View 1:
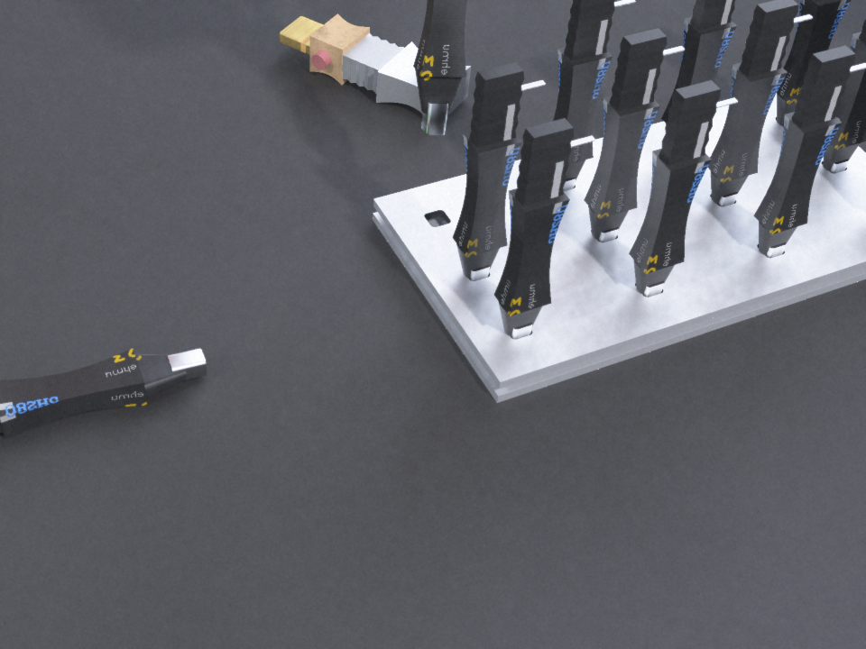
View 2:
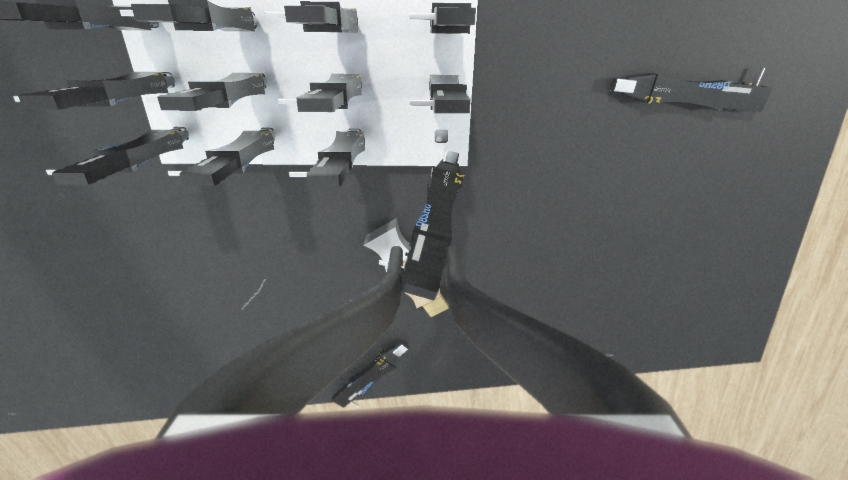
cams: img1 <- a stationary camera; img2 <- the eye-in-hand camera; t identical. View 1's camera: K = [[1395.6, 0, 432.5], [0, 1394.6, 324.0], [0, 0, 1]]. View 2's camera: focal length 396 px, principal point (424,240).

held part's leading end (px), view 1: (433,131)
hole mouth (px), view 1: (437,218)
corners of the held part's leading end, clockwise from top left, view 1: (420,127), (440,127), (446,135), (425,134)
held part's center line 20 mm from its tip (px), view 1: (441,52)
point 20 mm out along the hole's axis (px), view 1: (443,158)
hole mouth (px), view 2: (441,136)
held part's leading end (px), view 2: (451,156)
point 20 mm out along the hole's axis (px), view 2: (443,147)
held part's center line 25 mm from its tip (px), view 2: (441,196)
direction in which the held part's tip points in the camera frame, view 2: [0.18, -0.67, 0.72]
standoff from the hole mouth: 2.9 cm
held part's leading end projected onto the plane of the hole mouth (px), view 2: (447,139)
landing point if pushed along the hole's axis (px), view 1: (425,218)
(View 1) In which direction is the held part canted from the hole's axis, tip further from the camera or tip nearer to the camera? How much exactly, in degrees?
nearer, 19 deg
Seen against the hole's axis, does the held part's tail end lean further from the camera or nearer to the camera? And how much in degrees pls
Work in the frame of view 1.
further, 19 deg
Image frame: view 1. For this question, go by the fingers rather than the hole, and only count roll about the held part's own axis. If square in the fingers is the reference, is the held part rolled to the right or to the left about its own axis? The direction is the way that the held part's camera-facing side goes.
left
